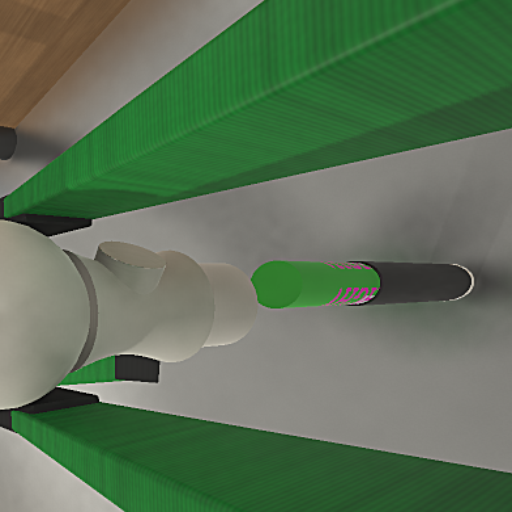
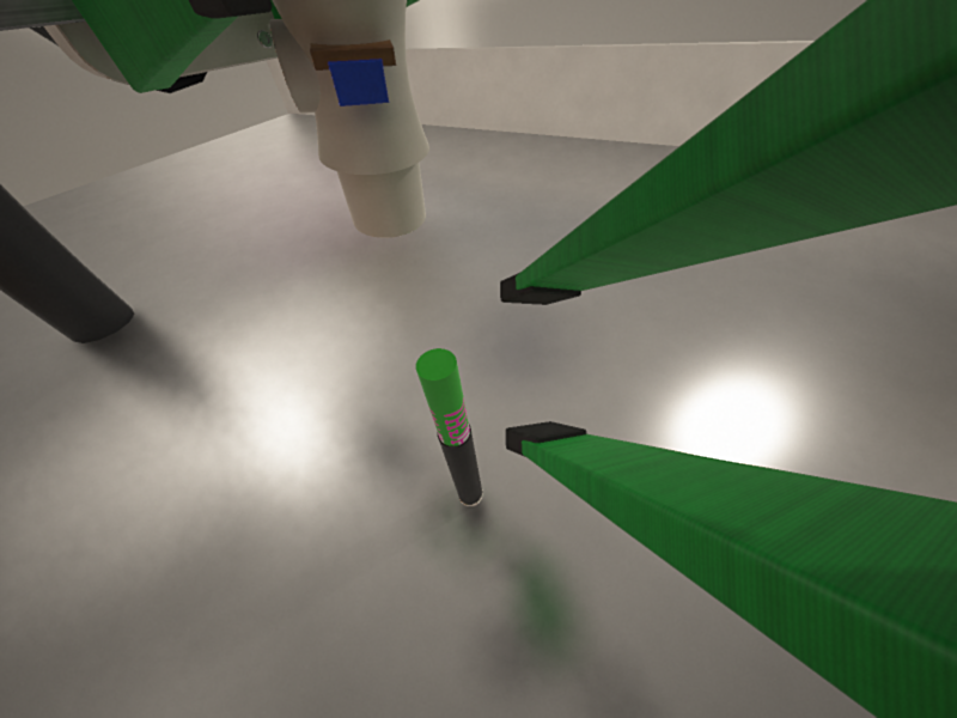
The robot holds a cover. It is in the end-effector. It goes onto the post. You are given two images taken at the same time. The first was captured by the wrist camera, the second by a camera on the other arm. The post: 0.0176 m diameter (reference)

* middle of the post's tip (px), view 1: (275, 284)
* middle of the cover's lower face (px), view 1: (218, 303)
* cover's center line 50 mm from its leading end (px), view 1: (68, 311)
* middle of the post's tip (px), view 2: (436, 363)
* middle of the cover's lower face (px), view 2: (390, 217)
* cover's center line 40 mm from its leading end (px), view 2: (352, 48)
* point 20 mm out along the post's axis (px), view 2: (427, 329)
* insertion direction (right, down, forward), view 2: [0.07, 0.65, 0.76]
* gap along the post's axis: 56.9 mm
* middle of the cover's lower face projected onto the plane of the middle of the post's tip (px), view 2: (424, 340)
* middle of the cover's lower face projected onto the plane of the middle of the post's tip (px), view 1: (322, 299)

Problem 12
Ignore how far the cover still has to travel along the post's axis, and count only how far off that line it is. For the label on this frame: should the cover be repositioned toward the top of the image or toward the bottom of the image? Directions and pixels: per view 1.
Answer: Top

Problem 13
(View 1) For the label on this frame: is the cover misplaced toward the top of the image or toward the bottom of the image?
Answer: Bottom

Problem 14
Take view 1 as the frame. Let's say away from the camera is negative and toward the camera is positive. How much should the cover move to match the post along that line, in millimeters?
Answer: -14.5 mm

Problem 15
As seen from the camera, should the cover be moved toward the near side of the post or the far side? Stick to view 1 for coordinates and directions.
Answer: far

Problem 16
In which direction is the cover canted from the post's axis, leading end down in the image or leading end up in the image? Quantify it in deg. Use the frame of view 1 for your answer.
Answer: 0°

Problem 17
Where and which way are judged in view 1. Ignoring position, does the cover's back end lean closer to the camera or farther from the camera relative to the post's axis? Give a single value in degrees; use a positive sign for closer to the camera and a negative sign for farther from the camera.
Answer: -6

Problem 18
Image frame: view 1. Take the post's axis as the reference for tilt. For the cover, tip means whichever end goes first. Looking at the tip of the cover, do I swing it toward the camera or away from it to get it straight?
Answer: Away

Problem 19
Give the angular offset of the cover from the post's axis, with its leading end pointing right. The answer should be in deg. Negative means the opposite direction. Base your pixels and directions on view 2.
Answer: -3

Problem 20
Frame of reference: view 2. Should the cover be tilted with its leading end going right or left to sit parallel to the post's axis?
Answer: right

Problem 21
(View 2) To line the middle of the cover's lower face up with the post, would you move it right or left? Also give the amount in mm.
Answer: right, 2.1 mm

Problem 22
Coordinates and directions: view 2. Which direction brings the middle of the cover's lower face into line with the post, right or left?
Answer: right

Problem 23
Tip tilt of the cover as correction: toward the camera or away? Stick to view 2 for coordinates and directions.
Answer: As correction, the tip should be tilted 5° toward the camera.
